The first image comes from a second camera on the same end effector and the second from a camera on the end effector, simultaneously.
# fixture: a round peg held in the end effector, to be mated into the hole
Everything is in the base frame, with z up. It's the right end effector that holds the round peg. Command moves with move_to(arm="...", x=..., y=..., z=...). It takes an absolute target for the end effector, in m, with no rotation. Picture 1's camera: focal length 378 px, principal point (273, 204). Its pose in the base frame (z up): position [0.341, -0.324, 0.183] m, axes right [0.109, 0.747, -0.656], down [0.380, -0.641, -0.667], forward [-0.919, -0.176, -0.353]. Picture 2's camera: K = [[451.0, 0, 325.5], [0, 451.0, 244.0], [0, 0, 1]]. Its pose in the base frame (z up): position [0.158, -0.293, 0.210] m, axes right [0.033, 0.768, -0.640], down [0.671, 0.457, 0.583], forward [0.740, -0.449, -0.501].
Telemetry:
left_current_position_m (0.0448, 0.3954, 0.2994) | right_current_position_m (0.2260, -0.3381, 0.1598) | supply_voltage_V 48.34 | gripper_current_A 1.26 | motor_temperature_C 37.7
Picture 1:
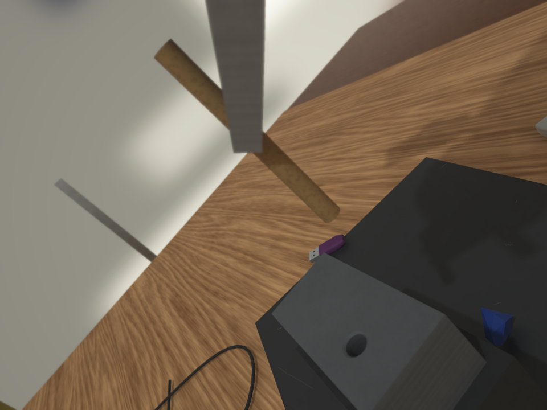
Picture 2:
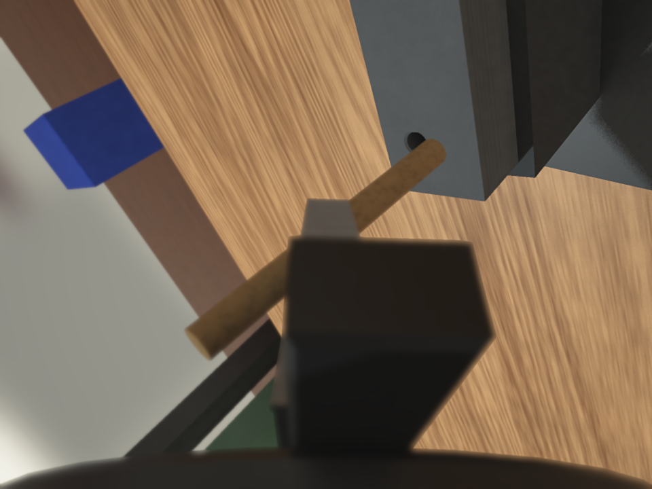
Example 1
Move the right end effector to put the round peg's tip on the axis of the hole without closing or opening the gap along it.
move_to(arm="right", x=0.2488, y=-0.3586, z=0.1598)
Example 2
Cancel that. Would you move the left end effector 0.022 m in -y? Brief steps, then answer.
Now at (0.0448, 0.3954, 0.2994)
Move by (0.0000, -0.0220, 0.0000)
x: 0.0448 + 0.0000 = 0.0448
y: 0.3954 - 0.0220 = 0.3734
z: 0.2994 + 0.0000 = 0.2994
So: move_to(arm="left", x=0.0448, y=0.3734, z=0.2994)
